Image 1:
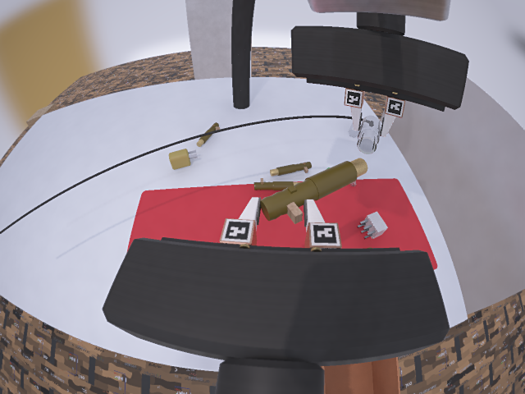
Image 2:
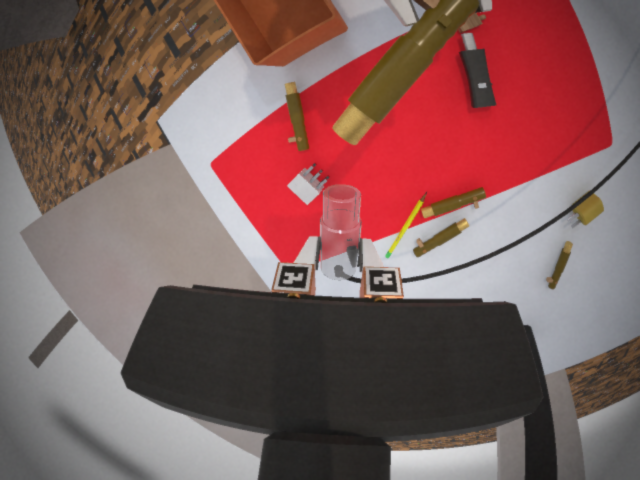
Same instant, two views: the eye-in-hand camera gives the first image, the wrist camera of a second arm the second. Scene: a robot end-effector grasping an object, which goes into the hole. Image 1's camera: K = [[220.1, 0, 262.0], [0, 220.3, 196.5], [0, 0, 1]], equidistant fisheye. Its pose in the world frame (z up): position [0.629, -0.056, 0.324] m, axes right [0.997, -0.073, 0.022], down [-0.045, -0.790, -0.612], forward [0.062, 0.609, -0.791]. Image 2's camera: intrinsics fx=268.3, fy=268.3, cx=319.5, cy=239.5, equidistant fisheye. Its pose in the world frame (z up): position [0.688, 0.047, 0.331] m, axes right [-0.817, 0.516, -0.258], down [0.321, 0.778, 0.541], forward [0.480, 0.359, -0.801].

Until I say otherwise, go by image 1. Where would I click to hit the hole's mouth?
(366, 145)

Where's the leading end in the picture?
(361, 165)

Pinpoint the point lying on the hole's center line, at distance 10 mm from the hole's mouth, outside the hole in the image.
(365, 150)

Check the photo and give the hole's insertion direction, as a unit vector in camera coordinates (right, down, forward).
[0.48, -0.63, 0.61]

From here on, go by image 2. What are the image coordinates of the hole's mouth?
(342, 192)

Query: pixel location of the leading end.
(344, 136)

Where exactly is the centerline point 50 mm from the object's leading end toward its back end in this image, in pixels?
(414, 50)

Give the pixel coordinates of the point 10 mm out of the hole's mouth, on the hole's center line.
(342, 173)

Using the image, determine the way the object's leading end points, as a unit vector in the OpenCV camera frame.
[-0.57, 0.63, 0.53]

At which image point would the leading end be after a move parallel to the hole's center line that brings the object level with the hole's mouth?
(342, 188)

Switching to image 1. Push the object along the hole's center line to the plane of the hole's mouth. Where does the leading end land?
(365, 150)

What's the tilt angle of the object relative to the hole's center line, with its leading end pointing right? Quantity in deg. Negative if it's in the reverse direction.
35

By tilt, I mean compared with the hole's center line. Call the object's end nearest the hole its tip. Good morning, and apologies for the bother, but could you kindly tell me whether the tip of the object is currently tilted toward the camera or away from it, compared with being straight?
Toward

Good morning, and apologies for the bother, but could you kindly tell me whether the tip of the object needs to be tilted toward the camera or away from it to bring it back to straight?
Away

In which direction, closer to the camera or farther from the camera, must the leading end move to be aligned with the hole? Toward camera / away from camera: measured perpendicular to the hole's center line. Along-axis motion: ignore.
closer

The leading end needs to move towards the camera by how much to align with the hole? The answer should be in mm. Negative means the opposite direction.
4.7

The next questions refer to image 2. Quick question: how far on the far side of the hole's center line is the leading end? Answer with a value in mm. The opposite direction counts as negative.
4.7

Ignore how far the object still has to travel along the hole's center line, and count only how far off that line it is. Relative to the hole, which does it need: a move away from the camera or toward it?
toward

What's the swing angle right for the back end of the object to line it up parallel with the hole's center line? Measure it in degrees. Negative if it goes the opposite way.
-35

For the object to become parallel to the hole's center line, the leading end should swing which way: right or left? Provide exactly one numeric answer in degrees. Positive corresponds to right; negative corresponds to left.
35
